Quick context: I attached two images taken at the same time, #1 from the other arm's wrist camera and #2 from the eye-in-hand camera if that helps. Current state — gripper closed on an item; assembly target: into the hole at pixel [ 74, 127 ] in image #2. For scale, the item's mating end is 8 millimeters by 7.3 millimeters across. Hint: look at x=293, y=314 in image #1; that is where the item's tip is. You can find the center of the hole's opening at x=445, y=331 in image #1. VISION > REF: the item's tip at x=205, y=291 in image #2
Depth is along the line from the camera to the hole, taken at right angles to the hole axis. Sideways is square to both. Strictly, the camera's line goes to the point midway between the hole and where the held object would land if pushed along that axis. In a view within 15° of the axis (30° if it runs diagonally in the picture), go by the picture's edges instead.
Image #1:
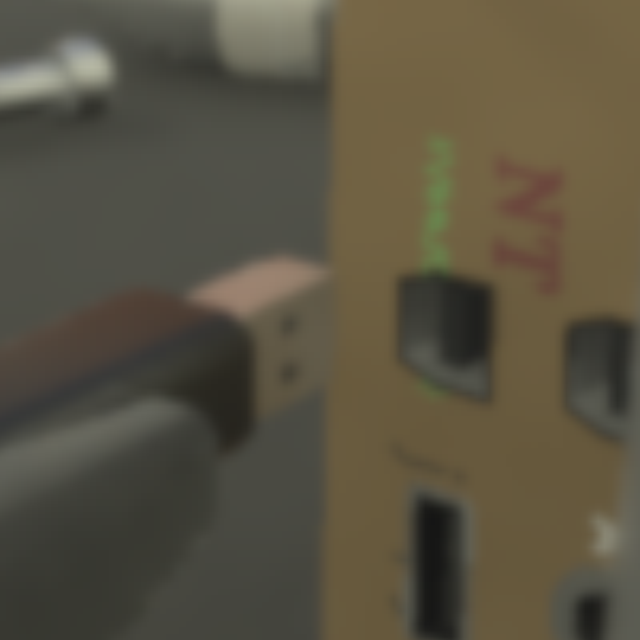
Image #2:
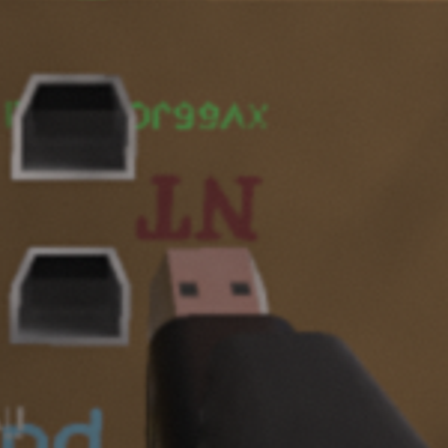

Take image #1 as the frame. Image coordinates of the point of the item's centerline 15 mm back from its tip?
x=161, y=378

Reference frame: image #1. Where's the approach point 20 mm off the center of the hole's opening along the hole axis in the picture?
x=284, y=410

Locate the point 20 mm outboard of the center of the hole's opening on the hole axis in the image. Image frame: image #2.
x=83, y=245

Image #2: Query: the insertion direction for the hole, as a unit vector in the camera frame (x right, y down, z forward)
[-0.03, -0.40, 0.91]

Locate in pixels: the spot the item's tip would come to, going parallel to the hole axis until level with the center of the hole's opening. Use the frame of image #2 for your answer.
x=181, y=155

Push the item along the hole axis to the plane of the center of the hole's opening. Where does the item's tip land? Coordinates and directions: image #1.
x=474, y=231

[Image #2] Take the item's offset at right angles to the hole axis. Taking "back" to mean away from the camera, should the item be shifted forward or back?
forward

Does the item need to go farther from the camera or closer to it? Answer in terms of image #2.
Closer to the camera, by 3.6 mm.

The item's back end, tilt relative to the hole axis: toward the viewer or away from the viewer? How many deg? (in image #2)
away, 2°

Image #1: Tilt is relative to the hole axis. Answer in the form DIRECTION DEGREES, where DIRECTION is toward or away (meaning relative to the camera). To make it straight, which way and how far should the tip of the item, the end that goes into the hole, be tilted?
toward 2

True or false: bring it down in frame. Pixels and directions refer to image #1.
True

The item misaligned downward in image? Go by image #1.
No
